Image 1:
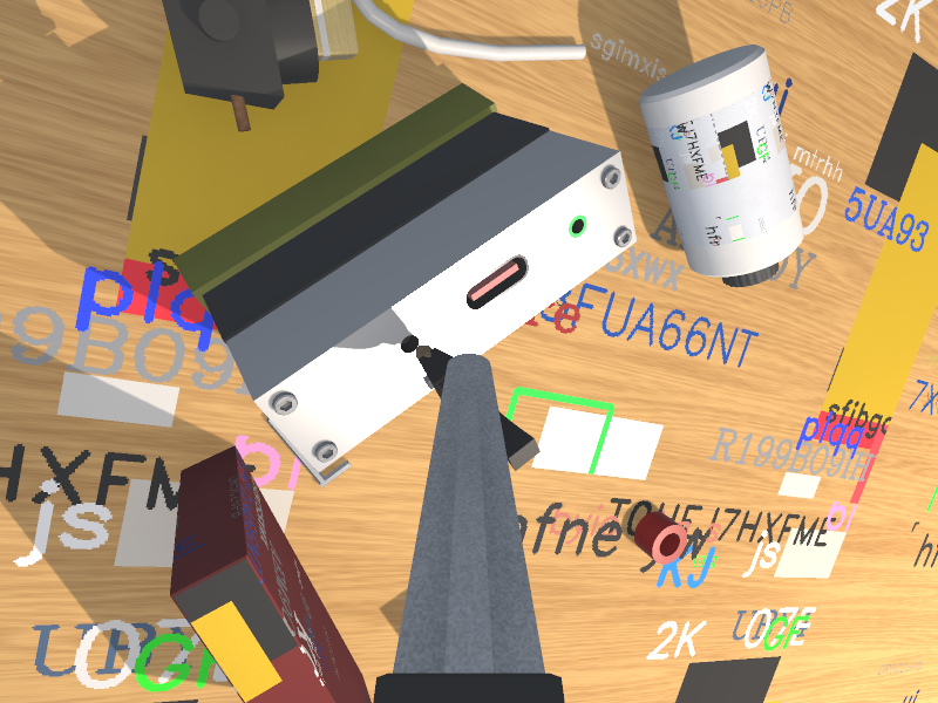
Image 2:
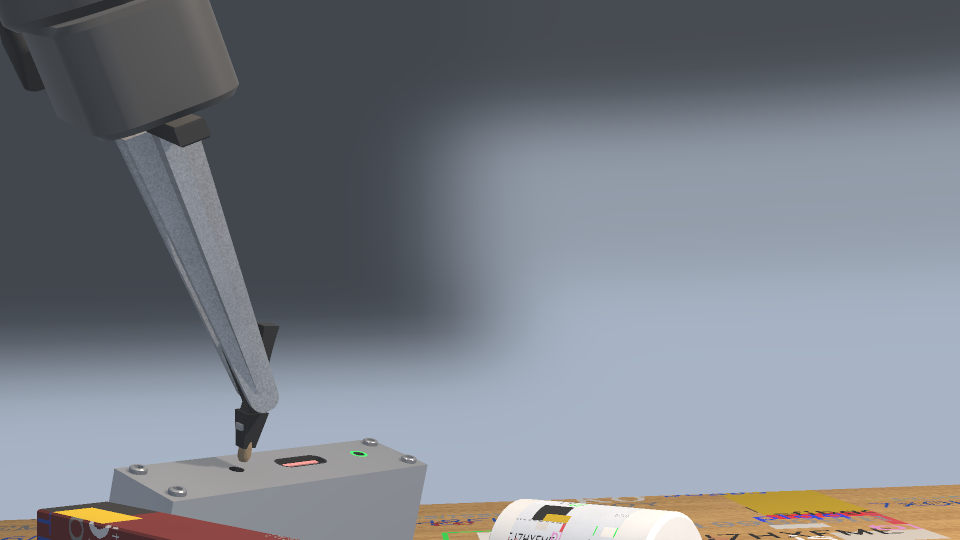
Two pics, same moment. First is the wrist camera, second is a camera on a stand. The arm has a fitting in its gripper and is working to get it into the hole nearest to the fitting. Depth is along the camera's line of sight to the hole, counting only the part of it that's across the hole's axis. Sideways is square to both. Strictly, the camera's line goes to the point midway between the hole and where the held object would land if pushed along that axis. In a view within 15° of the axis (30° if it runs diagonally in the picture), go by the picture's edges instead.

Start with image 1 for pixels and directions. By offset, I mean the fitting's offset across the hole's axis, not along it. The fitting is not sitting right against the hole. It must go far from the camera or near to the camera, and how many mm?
Near to the camera, by 1.3 mm.

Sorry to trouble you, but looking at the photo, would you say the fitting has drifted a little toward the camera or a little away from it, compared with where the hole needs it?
away

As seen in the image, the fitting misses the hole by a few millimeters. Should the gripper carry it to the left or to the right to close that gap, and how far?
To the left, 1.0 mm

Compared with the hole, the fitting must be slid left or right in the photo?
Left
